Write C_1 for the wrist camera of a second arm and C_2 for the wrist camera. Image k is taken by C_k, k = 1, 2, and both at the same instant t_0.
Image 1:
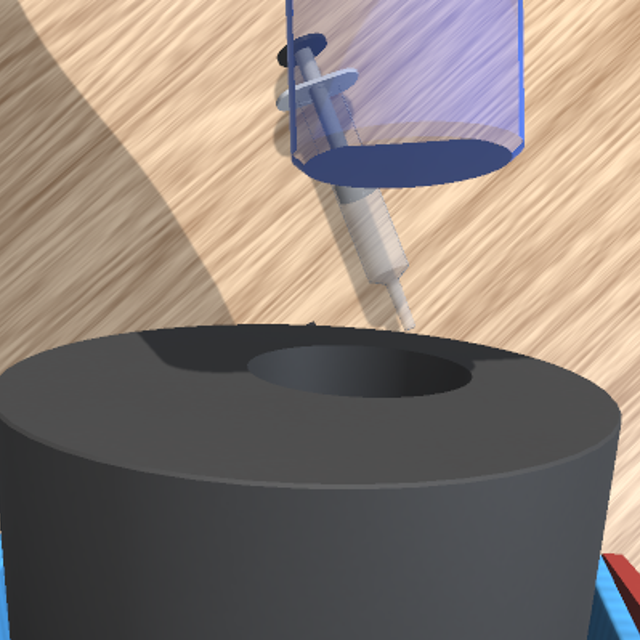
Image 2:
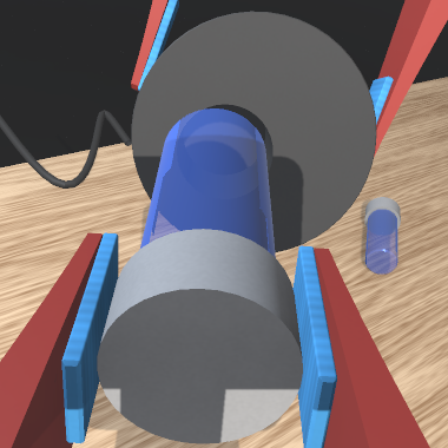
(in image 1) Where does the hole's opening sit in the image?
(359,368)
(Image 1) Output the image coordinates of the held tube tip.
(406,165)
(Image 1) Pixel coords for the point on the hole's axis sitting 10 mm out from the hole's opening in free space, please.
(364,281)
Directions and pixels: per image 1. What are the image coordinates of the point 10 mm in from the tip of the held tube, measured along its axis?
(404,66)
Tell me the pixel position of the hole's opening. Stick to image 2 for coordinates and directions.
(224,152)
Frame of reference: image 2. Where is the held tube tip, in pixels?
(214,155)
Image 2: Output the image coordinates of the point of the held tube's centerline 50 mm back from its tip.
(206,280)
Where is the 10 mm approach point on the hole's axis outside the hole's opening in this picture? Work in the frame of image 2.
(225,159)
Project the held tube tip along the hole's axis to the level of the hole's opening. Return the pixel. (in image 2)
(215,139)
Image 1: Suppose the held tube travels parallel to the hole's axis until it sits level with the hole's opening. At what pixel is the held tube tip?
(392,374)
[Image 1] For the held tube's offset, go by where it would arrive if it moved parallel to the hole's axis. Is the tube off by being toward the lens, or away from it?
Toward the lens, 2 mm.
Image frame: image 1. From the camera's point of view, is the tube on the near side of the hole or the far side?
The near side.
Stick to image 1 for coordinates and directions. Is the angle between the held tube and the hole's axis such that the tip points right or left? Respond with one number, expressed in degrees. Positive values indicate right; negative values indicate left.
5
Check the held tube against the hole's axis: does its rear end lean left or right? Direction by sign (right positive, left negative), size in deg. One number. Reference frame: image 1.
-5
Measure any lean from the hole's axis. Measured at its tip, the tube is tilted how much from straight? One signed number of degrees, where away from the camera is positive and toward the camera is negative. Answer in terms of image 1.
-14°
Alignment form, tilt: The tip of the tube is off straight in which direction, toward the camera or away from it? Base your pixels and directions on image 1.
The tip is off straight by 14° toward the camera.
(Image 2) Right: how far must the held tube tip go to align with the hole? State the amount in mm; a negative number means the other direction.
3
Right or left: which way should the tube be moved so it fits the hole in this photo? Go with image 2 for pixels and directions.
right
